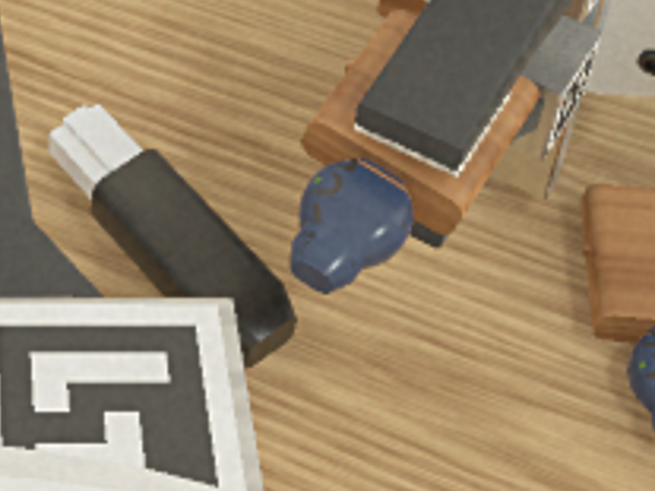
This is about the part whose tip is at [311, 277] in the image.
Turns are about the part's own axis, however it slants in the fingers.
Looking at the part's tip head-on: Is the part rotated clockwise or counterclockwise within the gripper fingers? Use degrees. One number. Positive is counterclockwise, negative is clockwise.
-10
